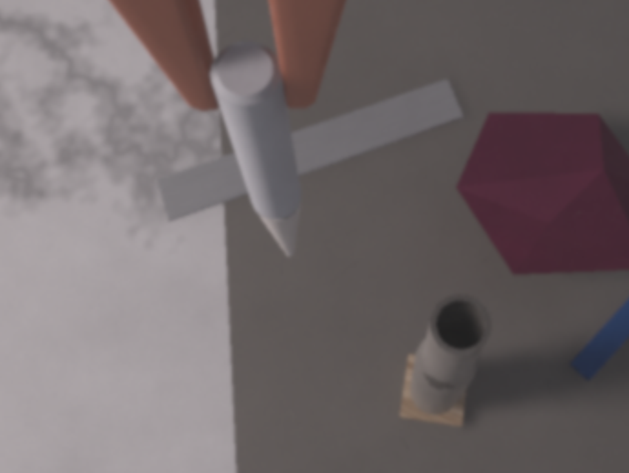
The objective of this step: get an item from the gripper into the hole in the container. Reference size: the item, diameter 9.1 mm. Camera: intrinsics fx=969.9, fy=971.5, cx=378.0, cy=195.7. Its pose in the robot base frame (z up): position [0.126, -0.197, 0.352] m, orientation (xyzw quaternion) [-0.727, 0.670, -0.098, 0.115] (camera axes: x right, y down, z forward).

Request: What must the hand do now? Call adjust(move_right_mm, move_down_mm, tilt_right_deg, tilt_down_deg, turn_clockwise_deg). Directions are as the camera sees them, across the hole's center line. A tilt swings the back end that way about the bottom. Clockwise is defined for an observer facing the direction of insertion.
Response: adjust(38.3, 15.9, -2, 0, 0)
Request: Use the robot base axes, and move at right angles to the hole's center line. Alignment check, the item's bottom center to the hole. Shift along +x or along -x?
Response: -x
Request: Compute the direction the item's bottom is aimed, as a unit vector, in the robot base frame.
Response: [0.00, 0.04, -1.00]
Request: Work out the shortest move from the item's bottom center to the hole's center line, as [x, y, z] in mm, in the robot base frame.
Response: [-12.7, -39.5, 0.0]
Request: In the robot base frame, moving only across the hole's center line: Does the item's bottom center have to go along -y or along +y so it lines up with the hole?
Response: -y
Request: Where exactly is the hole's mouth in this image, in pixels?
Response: [460, 324]
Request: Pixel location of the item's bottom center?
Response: [290, 252]
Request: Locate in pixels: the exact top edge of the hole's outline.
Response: [460, 300]
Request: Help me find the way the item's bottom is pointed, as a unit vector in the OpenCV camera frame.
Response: [-0.03, 0.30, 0.95]
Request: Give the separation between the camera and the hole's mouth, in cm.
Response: 21.9 cm
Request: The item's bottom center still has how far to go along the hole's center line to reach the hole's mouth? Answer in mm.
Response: Unclear from nearly end-on: roughly 0 to 6 mm. A look from the side would help.
